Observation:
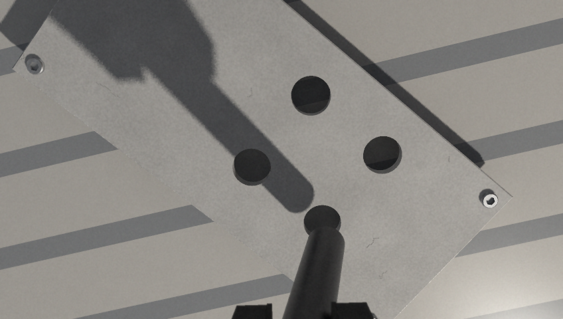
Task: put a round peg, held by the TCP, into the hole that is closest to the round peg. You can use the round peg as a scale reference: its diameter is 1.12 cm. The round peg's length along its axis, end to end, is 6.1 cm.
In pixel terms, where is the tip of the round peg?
(325, 244)
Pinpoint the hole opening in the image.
(322, 222)
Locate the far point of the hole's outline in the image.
(324, 240)
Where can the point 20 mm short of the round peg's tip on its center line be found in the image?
(318, 274)
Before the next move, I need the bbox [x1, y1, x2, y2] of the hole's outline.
[303, 205, 341, 240]
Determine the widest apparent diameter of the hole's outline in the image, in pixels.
38
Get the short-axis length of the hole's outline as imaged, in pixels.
35
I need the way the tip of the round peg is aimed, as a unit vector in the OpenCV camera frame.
[0.16, -0.24, 0.96]
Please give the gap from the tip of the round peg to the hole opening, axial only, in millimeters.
13
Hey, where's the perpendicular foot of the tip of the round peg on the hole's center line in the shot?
(324, 238)
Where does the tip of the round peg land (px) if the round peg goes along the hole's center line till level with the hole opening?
(323, 228)
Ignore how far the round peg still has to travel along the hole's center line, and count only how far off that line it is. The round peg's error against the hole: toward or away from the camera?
Away
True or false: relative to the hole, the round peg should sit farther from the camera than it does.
False
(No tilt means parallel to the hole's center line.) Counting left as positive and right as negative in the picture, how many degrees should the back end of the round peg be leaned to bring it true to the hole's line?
-8°
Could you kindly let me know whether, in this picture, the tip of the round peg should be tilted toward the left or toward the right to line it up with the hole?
The tip should be tilted toward the left.
